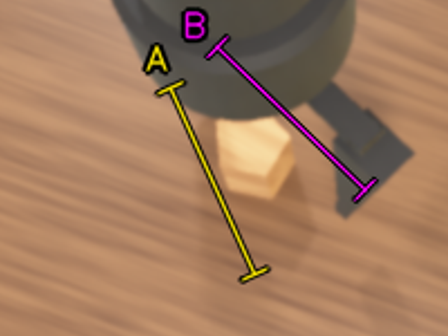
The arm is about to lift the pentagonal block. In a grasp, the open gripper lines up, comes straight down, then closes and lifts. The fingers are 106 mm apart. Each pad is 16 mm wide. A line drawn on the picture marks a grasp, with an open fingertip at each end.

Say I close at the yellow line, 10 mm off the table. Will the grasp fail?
Yes.
